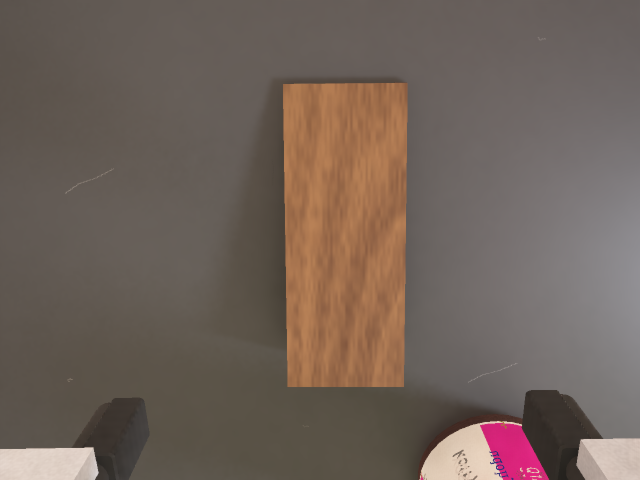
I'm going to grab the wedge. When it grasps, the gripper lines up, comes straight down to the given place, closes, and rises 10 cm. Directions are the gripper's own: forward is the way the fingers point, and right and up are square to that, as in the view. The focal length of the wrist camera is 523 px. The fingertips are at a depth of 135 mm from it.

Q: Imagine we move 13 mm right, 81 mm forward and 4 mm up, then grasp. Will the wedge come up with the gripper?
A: Yes.

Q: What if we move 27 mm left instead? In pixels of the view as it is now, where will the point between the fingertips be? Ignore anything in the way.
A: (230, 415)

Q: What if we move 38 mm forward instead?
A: (332, 339)

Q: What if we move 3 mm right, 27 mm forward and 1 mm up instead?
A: (342, 355)

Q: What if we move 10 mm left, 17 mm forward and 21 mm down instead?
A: (301, 437)

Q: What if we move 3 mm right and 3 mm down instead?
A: (347, 423)

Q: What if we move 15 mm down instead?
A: (335, 461)
